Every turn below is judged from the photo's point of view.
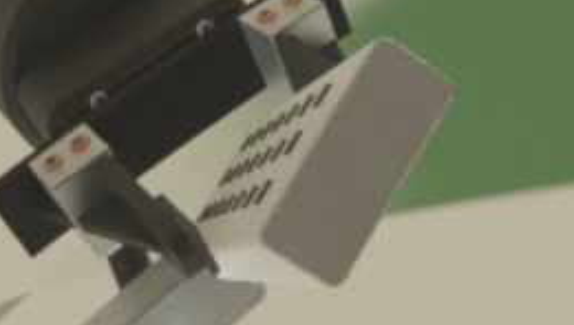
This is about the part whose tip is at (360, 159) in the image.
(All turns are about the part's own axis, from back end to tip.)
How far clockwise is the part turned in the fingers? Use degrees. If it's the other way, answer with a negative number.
-23.0
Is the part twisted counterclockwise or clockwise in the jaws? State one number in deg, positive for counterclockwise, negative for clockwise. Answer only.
23.0
